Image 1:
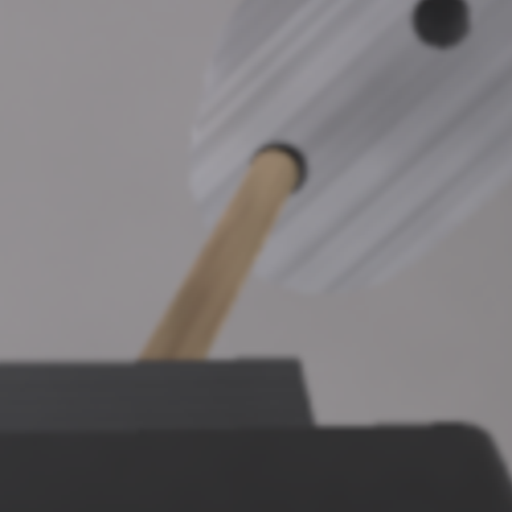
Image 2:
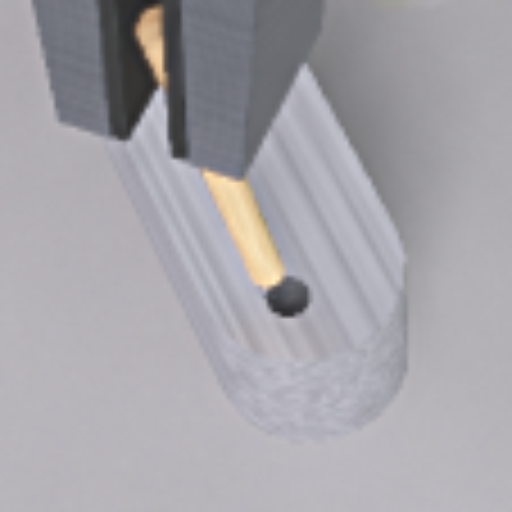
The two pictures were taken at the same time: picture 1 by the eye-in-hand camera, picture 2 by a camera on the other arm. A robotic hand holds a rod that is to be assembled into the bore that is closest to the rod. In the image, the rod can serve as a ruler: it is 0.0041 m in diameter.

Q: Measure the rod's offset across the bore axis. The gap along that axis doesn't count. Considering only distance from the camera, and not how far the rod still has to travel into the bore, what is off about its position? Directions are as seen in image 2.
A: It is too far from the camera
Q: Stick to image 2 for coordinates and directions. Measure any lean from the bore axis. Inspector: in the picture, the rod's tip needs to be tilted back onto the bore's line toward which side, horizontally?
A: Left
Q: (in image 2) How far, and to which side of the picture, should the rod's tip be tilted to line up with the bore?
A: 5° to the left
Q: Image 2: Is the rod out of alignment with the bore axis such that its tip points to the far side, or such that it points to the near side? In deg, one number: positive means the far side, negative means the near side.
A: 7
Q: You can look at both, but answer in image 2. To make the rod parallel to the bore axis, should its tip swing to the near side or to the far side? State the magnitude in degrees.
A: Near side, 7 degrees
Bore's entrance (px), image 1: [279, 169]
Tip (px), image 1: [274, 173]
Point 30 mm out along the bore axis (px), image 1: [263, 326]
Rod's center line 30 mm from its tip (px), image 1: [189, 326]
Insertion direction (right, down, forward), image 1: [0.13, -0.38, 0.92]
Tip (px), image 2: [267, 270]
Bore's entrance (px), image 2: [288, 297]
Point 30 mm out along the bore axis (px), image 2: [270, 172]
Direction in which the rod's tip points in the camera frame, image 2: [0.08, 0.35, 0.93]
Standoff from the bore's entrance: 6.0 mm
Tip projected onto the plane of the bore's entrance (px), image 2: [270, 293]
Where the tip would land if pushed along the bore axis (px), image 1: [276, 147]
